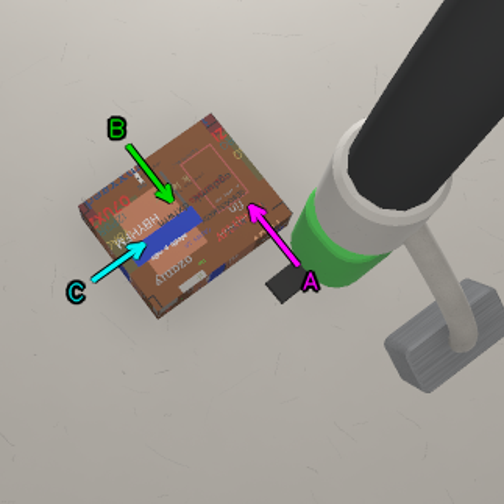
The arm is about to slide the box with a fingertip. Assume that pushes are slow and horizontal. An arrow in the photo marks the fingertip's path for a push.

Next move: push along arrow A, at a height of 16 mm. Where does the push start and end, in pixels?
From [297, 264] to [251, 206]

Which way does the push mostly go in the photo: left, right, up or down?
up

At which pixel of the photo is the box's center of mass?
[184, 215]

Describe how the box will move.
It slides, and turns counterclockwise by about 15° (seen from above).
